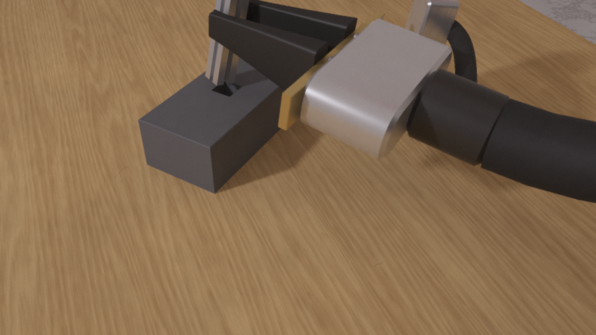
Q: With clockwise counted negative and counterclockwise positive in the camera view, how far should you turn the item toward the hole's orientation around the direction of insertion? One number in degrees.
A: +21°
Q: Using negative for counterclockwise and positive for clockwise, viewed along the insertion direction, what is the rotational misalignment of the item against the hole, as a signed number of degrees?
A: +21°
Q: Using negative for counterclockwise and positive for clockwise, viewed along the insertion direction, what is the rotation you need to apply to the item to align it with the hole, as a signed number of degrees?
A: -21°
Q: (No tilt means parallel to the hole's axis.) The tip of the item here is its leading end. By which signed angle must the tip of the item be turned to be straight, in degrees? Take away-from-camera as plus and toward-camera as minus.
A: +4°
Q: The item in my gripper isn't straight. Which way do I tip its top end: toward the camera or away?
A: Toward the camera.
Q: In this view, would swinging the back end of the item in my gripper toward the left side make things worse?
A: No
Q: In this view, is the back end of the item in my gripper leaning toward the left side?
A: No
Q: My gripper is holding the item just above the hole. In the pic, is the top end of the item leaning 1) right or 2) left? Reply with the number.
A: 1
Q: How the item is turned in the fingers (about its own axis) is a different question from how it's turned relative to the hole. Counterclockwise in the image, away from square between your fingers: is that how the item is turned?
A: No
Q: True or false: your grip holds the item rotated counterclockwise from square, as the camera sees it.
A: False
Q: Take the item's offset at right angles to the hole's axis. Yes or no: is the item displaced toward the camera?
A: No
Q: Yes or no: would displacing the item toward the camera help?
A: Yes
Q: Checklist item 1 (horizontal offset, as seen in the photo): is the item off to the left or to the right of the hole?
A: Left
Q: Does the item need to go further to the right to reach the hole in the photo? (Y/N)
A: Y
